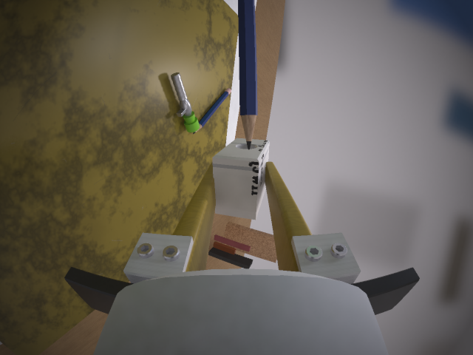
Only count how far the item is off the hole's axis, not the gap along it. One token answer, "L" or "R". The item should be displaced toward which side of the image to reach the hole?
L
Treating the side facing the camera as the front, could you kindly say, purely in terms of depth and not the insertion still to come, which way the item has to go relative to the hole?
Toward the back
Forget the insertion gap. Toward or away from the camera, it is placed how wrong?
Too much toward the camera
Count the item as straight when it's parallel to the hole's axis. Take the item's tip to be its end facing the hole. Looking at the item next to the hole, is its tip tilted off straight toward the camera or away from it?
Its tip is tilted off toward the camera.
